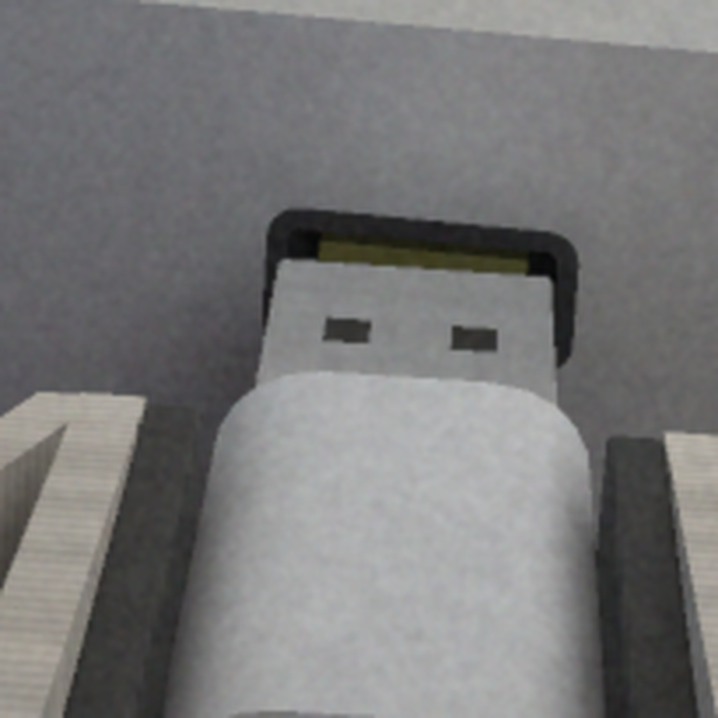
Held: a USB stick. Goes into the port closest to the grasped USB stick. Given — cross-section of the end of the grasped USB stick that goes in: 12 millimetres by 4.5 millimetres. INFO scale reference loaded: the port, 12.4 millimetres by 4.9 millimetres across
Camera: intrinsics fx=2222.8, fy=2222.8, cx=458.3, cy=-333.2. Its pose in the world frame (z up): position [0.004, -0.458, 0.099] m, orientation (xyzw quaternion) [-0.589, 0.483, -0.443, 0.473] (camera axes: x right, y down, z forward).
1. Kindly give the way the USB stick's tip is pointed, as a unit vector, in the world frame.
[0.99, 0.13, 0.09]
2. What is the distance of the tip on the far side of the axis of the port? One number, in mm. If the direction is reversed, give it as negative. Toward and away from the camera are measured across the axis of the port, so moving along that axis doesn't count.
-0.7
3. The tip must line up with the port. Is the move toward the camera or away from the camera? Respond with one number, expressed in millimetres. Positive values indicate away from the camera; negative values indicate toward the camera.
+0.7
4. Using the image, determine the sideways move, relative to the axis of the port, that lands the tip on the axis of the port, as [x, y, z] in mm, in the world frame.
[0.0, 0.0, -0.7]
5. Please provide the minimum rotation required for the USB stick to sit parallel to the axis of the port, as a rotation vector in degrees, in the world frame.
[0, 5, -4]
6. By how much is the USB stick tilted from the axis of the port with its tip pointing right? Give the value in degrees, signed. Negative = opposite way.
-5
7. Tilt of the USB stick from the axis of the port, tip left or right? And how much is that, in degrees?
Left, 5°
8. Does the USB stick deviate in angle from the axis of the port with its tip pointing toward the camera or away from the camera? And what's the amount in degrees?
Toward, 4°
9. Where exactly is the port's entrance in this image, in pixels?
[419, 290]
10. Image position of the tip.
[412, 311]
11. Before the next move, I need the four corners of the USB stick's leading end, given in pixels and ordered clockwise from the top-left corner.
[279, 256], [551, 274], [544, 365], [274, 347]
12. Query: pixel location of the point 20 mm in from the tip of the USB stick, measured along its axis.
[392, 608]
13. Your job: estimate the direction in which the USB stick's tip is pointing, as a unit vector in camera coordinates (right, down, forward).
[0.02, -0.24, 0.97]
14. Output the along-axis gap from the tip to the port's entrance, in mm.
3.7 mm
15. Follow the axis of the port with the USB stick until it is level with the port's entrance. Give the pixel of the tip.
[420, 275]
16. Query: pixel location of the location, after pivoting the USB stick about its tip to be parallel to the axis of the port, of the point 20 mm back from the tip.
[353, 560]
